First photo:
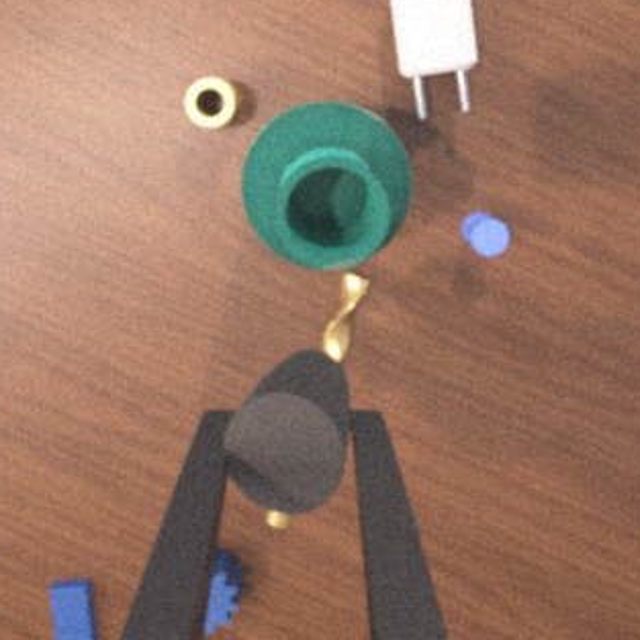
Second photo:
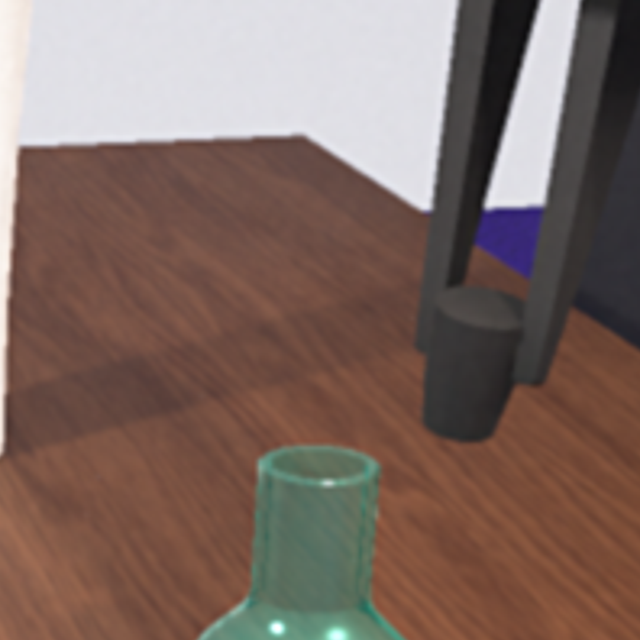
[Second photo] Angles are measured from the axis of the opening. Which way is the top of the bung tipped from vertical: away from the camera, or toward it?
toward
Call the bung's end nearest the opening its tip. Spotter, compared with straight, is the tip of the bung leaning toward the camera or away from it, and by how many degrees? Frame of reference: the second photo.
Away from the camera, 8°
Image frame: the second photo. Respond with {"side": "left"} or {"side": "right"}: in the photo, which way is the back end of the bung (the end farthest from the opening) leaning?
{"side": "right"}
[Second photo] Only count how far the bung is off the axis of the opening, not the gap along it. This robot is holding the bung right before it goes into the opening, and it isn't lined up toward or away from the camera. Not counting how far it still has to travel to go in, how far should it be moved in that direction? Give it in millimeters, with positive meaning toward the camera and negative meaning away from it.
+27.0 mm
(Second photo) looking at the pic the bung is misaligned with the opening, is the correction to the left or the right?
to the left
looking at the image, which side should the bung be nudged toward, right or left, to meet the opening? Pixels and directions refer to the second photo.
left
